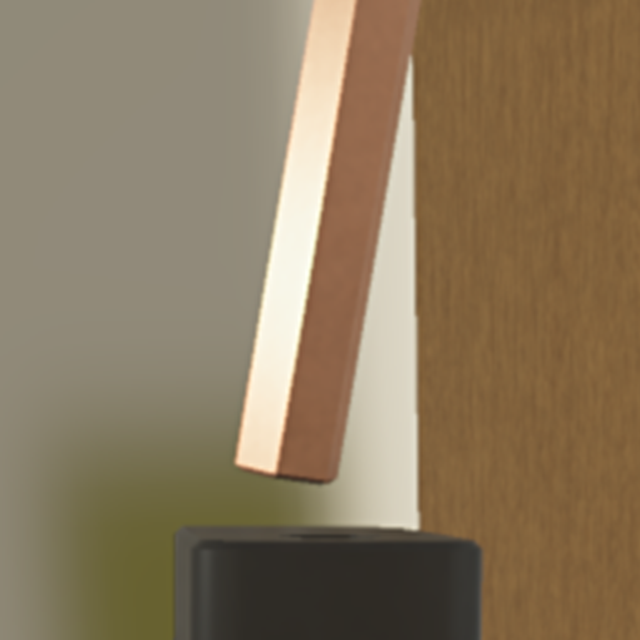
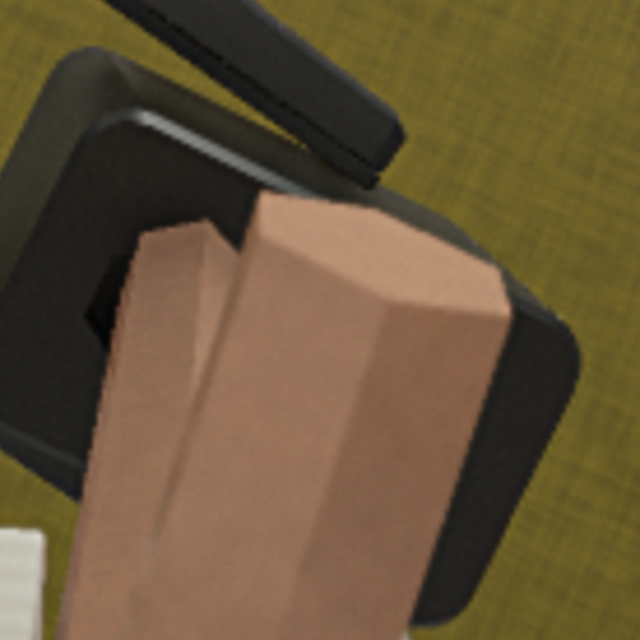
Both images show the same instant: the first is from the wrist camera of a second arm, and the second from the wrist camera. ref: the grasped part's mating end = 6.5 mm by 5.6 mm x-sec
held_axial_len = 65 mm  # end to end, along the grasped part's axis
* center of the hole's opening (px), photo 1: (330,536)
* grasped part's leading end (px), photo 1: (286,477)
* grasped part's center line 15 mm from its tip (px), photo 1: (328,235)
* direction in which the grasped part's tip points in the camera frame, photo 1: [-0.18, 0.98, 0.07]
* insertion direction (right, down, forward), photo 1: [-0.01, 1.00, 0.02]
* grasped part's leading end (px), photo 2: (187,280)
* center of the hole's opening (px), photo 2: (150,311)
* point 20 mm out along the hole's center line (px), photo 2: (198,426)
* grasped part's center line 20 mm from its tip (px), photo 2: (169,437)
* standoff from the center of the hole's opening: 3.6 mm
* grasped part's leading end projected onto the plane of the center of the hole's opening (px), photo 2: (178,264)
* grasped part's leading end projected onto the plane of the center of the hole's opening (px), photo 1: (286,536)
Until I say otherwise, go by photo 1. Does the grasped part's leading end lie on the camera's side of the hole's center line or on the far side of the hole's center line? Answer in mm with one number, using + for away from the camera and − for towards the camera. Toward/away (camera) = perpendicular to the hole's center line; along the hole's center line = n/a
-0.1
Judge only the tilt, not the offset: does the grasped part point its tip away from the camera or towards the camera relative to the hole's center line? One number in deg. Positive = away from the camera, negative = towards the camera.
4
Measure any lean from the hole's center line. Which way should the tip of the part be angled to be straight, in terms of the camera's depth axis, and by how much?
Toward the camera, 4°
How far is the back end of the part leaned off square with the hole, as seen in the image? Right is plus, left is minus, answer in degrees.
9°
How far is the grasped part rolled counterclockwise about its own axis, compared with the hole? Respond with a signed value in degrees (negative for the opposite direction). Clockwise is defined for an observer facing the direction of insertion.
10
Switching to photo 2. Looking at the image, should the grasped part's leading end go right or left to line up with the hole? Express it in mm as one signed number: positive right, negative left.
-1.4
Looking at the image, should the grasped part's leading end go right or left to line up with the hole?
left
